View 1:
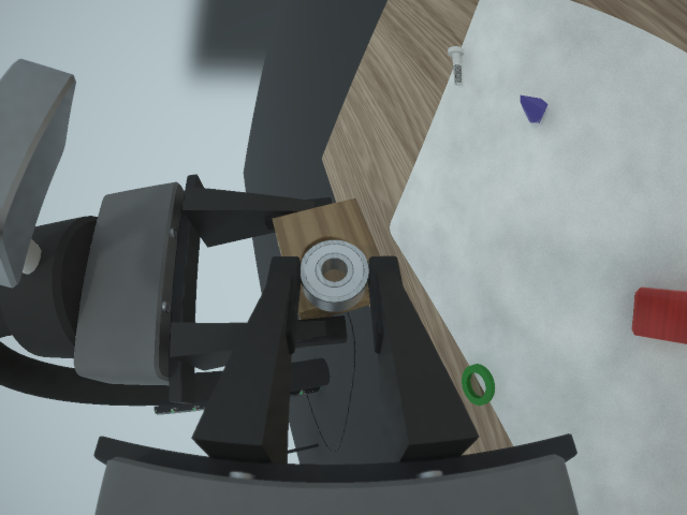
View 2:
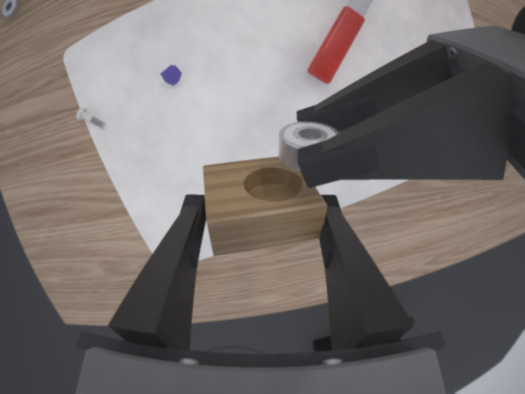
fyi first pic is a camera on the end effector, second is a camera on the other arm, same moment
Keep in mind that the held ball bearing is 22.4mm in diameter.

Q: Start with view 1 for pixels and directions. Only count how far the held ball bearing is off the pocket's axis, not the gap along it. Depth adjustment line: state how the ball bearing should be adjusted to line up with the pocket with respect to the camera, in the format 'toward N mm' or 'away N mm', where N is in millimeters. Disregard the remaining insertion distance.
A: away 13 mm
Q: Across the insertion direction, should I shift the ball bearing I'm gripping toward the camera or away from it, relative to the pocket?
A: I should shift it away from the camera.
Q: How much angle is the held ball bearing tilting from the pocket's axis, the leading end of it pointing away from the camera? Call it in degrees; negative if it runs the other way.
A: -1
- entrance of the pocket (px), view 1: [330, 262]
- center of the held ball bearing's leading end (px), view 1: [334, 280]
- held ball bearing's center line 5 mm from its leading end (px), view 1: [334, 274]
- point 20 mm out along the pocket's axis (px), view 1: [331, 236]
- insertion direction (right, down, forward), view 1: [-0.06, 0.45, 0.89]
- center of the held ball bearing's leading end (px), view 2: [308, 154]
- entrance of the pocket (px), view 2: [273, 182]
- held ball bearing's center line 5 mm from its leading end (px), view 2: [309, 143]
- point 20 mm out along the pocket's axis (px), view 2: [274, 135]
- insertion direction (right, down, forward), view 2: [0.00, 0.79, 0.62]
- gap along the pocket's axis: 12 mm
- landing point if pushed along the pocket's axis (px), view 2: [305, 182]
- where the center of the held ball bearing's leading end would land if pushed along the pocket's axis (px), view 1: [333, 293]
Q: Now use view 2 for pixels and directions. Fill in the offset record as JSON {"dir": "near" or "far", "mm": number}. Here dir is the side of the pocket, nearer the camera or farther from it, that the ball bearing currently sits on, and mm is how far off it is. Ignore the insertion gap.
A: {"dir": "far", "mm": 2}
